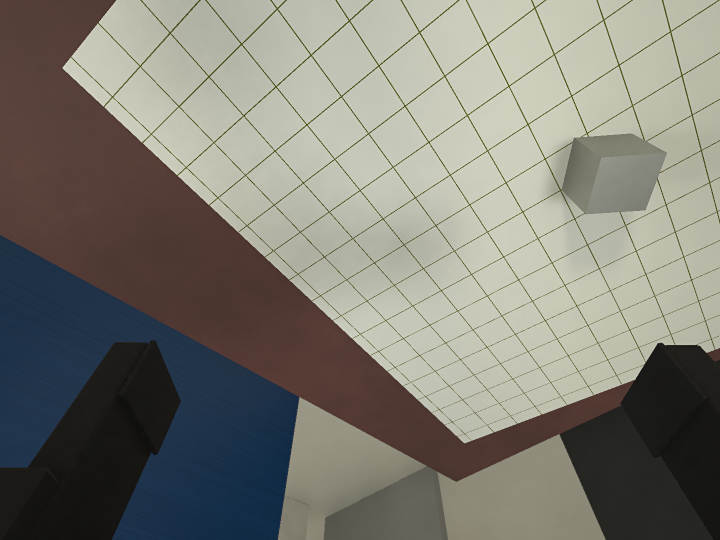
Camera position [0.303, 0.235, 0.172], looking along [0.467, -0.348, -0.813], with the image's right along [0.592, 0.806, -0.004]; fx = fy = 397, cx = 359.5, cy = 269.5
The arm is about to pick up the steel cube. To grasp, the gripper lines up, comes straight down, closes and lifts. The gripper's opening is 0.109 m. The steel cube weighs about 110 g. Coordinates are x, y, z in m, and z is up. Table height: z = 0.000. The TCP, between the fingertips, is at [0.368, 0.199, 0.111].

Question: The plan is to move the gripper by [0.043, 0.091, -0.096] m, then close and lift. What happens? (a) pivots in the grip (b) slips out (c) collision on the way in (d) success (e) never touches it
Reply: d
